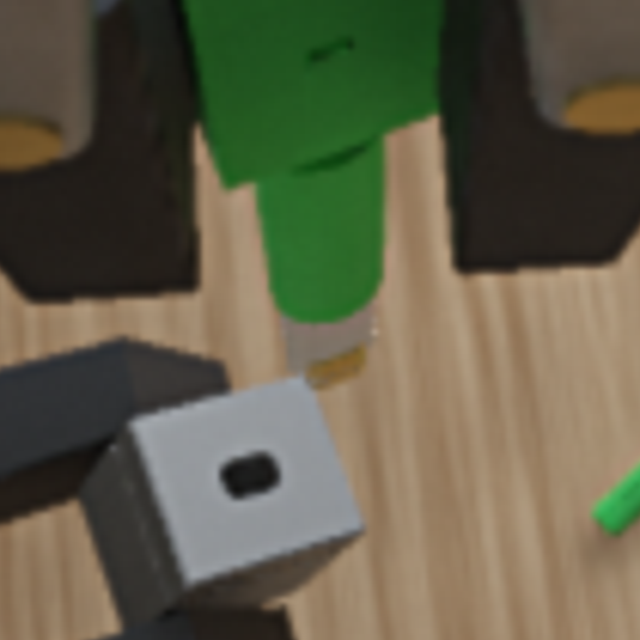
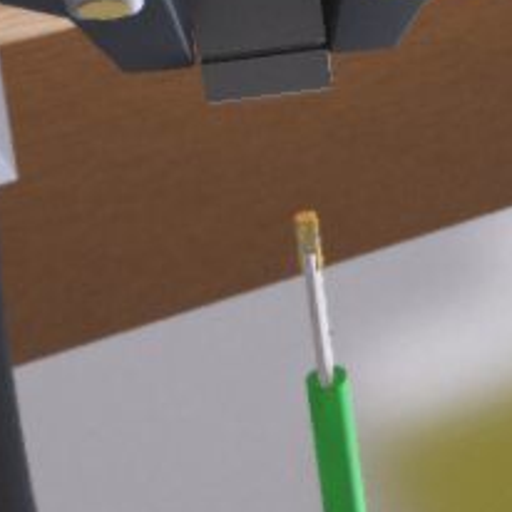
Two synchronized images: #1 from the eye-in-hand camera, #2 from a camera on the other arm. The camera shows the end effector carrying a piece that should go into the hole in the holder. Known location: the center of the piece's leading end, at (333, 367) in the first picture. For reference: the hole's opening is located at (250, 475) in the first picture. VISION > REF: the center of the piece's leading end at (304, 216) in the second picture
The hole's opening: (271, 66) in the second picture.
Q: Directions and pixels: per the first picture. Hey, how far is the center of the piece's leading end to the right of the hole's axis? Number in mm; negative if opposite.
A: -0.5
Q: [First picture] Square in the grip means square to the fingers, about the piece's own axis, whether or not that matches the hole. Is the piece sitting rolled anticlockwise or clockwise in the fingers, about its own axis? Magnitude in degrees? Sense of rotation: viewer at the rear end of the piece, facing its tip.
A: anticlockwise, 17.6°
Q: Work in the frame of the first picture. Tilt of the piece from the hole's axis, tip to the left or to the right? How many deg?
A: right, 18.5°
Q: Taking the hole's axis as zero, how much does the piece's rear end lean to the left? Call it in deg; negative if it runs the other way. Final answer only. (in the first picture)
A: 18.5
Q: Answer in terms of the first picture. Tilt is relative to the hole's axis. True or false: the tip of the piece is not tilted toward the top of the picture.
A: False
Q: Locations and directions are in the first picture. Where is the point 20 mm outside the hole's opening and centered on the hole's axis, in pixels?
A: (318, 402)
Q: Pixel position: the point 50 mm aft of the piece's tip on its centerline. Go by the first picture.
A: (319, 157)
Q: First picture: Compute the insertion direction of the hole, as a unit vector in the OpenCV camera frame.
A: [-0.41, 0.40, 0.82]
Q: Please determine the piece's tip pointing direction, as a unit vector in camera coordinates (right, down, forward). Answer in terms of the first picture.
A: [-0.10, 0.31, 0.95]
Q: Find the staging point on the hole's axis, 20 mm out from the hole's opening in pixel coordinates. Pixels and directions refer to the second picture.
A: (291, 187)
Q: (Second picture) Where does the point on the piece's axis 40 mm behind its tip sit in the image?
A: (339, 472)
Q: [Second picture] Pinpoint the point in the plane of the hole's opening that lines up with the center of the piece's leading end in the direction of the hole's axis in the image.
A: (280, 65)
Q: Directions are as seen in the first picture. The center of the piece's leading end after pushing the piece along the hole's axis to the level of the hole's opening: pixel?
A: (246, 463)
